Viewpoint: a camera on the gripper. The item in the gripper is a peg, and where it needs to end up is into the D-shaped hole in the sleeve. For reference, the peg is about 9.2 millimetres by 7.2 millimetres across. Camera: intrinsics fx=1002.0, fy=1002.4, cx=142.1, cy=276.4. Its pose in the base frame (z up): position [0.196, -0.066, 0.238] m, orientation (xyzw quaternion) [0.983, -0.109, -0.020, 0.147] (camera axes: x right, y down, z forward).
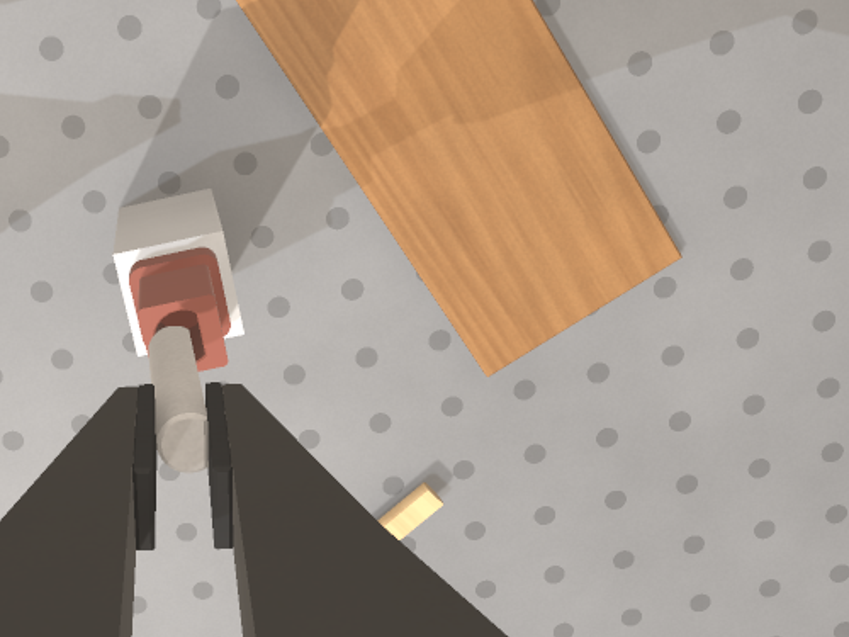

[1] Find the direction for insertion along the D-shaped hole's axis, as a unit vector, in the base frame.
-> [0.00, 0.00, -1.00]

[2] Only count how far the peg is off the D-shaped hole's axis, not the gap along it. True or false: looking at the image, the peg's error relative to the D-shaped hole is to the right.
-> False

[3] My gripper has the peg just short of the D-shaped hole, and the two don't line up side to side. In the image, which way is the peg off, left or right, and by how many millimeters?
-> Left, 1.8 mm

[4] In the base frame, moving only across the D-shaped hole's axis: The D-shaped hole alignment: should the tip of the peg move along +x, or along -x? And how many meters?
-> 0.0017 m +x

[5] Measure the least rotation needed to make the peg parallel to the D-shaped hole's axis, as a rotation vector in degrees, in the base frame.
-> [1, -2, 0]

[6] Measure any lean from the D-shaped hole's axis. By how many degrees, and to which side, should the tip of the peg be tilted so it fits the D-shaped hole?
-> 2° to the right

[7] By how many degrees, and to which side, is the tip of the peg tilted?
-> 2° to the left

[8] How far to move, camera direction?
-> 0.6 mm away from the camera.

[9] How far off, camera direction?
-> 0.6 mm too close to the camera.

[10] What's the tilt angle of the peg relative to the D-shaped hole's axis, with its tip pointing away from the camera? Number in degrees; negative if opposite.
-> 1

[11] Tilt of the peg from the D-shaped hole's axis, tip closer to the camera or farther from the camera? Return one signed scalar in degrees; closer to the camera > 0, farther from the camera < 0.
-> -1

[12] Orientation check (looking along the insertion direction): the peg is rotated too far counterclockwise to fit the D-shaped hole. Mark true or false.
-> False

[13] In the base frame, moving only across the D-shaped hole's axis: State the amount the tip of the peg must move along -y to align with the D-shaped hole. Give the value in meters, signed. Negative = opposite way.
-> 0.0009
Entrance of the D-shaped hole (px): (183, 337)
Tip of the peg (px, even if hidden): (174, 349)
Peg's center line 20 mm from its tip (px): (181, 393)
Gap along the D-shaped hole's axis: 0.0070 m
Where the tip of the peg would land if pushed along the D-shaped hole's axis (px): (173, 335)
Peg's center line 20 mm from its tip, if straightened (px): (177, 395)
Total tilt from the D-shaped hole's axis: 2°
